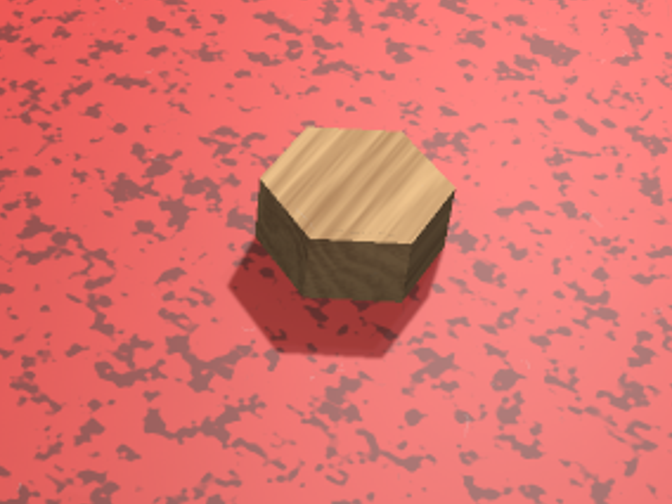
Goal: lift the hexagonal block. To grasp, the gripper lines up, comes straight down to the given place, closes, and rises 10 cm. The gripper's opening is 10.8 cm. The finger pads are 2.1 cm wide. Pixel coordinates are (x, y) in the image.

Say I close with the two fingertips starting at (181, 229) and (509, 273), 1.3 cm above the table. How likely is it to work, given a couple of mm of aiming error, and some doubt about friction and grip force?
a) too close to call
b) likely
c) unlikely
a
